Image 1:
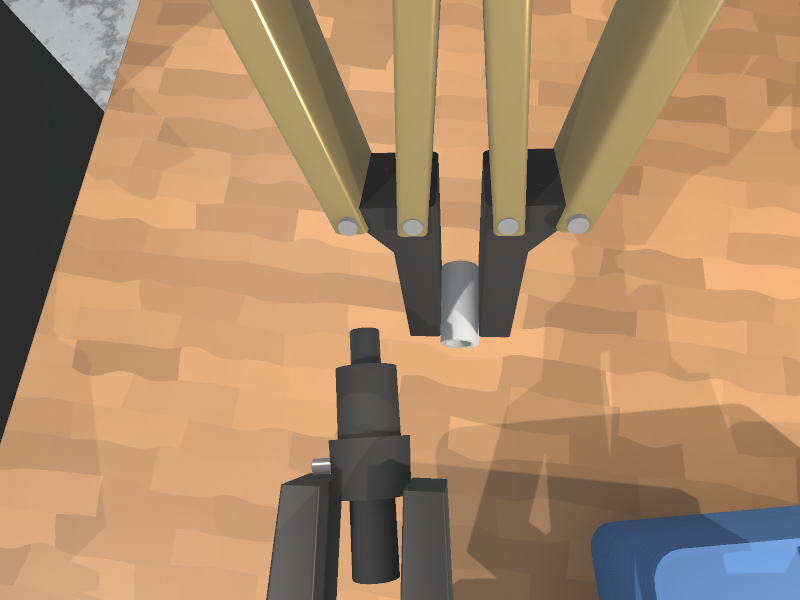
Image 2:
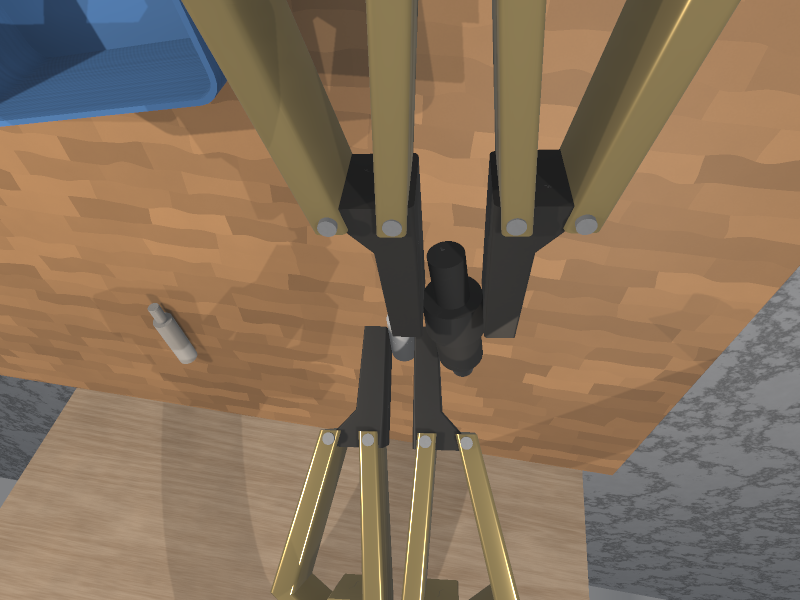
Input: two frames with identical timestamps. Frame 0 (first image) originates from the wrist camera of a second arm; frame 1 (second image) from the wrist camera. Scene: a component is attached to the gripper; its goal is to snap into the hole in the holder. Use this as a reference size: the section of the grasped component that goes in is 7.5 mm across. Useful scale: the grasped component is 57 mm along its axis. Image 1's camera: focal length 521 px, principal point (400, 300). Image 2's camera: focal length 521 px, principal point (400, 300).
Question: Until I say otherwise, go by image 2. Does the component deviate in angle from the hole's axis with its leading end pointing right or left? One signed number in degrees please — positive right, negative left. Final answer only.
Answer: 5
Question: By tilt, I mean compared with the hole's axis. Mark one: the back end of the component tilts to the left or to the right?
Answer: left
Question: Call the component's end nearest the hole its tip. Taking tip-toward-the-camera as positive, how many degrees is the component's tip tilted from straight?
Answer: 4 degrees
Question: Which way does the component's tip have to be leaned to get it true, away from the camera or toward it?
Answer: Away
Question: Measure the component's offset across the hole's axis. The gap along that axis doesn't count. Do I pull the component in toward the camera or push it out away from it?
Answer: Push it out away from the camera, 25.3 mm.
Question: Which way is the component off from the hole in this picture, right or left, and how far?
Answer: Right, 22.1 mm
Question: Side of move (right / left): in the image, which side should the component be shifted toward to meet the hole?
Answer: Left
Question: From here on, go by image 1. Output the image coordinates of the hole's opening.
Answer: (459, 343)
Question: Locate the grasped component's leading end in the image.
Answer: (364, 330)
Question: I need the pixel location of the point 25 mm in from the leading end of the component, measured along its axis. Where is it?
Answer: (369, 431)
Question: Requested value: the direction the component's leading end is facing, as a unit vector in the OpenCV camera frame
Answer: [-0.06, -0.96, 0.26]
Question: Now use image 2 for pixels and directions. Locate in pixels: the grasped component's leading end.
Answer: (462, 368)
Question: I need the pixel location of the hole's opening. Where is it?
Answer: (400, 318)
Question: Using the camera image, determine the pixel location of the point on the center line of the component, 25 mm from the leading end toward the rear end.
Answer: (456, 325)
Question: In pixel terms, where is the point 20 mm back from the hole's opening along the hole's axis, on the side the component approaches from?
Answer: (396, 286)
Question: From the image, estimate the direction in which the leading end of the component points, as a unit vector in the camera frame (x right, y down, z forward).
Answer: [0.17, 0.65, 0.74]
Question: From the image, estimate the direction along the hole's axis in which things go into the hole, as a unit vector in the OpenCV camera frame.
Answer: [0.08, 0.60, 0.79]
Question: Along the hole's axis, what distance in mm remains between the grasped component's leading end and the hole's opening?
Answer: 2.5 mm
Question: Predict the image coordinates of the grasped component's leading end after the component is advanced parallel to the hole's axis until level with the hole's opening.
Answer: (462, 371)
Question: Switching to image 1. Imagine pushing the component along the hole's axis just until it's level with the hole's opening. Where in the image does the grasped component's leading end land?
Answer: (364, 321)
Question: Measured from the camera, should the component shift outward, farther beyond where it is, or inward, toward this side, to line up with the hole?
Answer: Outward
